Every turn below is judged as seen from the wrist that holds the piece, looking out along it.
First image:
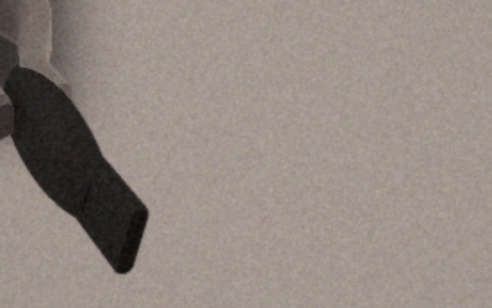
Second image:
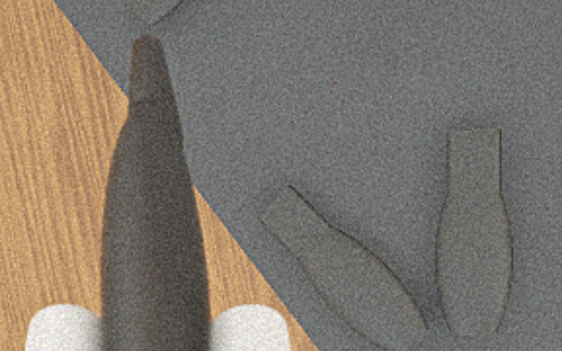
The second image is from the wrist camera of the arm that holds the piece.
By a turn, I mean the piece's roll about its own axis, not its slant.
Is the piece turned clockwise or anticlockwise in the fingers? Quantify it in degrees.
12.6° anticlockwise
